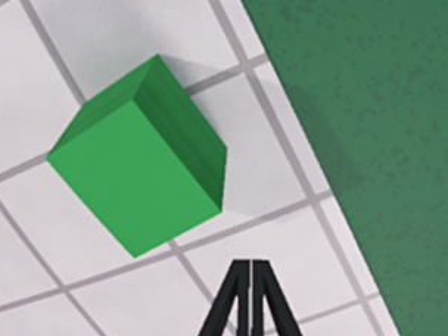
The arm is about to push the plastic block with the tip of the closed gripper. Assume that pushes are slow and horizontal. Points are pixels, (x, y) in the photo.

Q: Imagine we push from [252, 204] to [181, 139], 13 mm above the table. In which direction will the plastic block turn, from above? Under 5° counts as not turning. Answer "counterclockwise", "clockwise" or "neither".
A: counterclockwise
